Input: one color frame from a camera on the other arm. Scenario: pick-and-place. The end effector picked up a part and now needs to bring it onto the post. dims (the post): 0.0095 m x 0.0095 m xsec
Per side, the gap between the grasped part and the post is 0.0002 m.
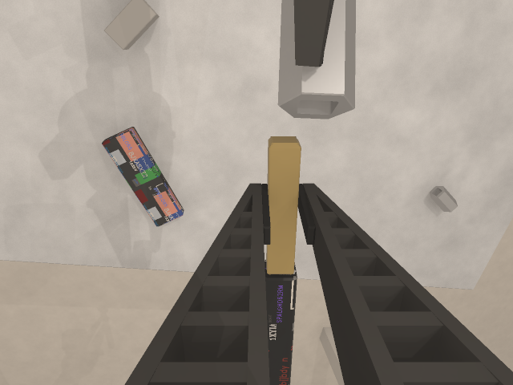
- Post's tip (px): (284, 139)
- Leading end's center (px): (316, 107)
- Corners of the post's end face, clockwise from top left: (270, 135), (295, 135), (298, 143), (271, 143)
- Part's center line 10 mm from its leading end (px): (317, 72)
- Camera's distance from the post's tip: 10.2 cm
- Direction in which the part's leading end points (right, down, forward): [-0.04, 0.99, -0.11]
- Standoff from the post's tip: 10.9 mm
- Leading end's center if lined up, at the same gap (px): (285, 102)
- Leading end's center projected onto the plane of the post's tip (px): (313, 147)
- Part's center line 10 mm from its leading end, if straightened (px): (319, 68)

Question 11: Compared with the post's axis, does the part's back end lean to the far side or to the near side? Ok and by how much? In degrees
32° to the far side

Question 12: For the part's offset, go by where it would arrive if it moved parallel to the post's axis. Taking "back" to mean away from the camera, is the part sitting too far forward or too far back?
too far forward
